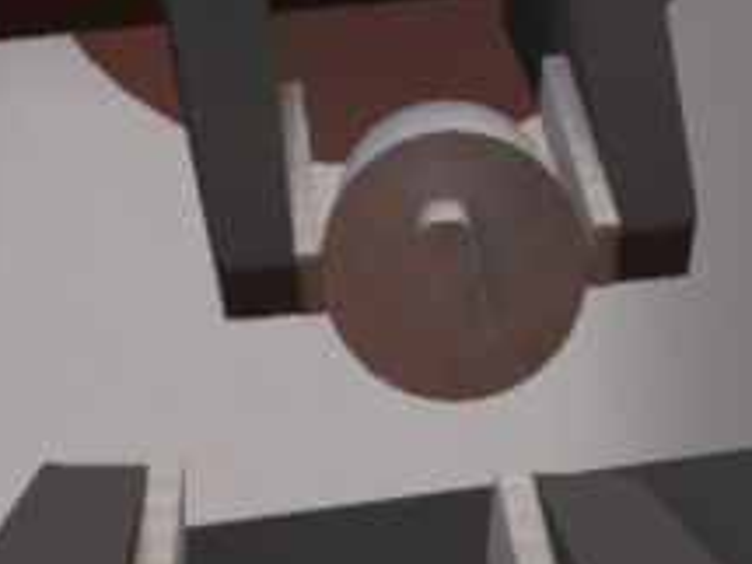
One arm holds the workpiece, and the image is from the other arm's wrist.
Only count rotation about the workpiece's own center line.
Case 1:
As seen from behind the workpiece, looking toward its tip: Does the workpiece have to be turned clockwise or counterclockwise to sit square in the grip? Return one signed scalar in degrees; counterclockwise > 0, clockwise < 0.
7.2
